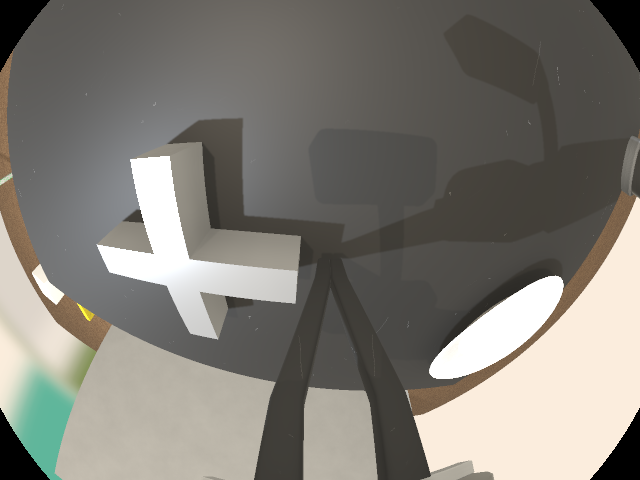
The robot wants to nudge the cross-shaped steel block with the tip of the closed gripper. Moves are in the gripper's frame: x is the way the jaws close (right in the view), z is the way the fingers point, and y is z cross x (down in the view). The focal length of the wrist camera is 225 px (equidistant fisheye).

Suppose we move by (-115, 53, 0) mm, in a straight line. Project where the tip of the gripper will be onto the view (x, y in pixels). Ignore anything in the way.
(189, 307)

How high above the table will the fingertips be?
10 mm

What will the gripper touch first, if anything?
The cross-shaped steel block
